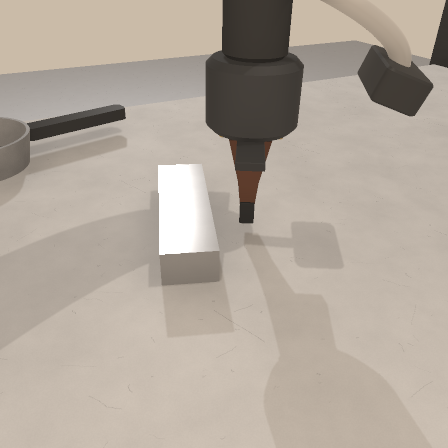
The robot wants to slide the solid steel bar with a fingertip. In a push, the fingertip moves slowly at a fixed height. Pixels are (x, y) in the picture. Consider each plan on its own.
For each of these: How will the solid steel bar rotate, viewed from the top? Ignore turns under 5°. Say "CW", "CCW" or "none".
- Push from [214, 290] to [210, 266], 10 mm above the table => none
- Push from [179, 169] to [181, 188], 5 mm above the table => none
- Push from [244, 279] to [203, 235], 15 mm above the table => CW
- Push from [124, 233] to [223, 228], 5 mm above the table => CCW
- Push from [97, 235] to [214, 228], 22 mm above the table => CCW
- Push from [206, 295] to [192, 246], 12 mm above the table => none
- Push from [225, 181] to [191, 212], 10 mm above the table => CCW
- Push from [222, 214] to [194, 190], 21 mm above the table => CCW
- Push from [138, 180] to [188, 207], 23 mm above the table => CW
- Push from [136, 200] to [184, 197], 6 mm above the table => CW
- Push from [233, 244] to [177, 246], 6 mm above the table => CW
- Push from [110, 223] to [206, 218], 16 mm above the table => CCW
